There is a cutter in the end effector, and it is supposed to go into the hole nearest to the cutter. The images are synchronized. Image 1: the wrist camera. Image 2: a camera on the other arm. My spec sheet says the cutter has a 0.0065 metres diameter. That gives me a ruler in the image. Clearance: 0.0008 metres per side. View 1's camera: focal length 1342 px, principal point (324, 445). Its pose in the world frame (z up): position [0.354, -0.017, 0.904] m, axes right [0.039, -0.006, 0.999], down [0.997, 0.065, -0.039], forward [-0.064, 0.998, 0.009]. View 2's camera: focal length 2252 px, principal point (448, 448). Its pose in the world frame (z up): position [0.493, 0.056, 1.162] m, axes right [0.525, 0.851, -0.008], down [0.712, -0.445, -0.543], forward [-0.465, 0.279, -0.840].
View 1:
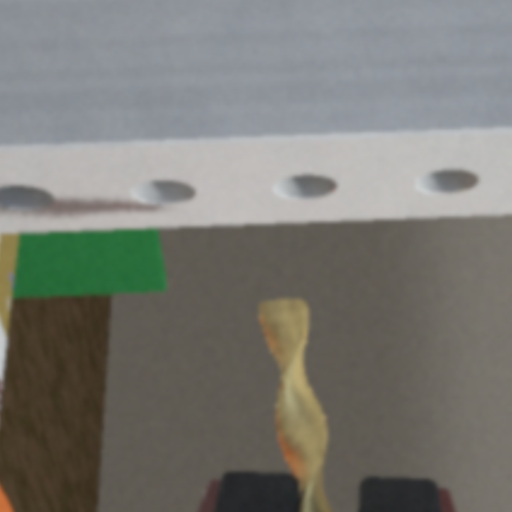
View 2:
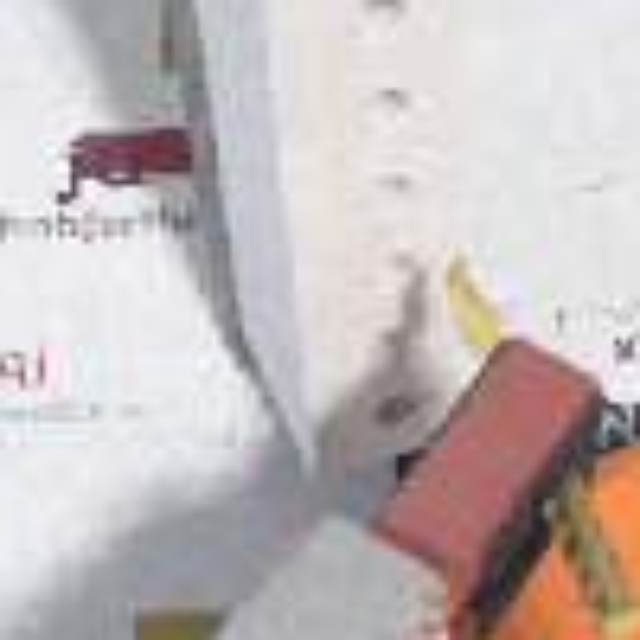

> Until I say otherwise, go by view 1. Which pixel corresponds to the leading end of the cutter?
(282, 303)
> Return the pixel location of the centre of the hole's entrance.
(305, 187)
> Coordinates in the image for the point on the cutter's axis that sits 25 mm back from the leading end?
(310, 483)
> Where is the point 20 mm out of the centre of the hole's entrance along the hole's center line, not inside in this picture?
(311, 333)
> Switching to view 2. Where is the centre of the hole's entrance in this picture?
(385, 197)
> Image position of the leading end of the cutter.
(456, 273)
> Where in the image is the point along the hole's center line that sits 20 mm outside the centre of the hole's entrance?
(440, 298)
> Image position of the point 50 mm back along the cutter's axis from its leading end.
(578, 530)
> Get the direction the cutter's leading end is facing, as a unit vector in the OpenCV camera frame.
[-0.32, -0.73, 0.61]
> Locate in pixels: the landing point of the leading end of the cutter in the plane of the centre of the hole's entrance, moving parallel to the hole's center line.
(417, 203)
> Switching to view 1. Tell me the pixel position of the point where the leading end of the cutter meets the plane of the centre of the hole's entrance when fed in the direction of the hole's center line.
(278, 202)
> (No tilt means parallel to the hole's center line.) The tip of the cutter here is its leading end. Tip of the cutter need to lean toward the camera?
Yes
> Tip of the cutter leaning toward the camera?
No
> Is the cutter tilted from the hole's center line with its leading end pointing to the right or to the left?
Left
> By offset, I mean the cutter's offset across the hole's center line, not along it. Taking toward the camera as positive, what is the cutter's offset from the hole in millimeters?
-5 mm
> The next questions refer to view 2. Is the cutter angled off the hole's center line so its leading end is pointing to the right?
Yes
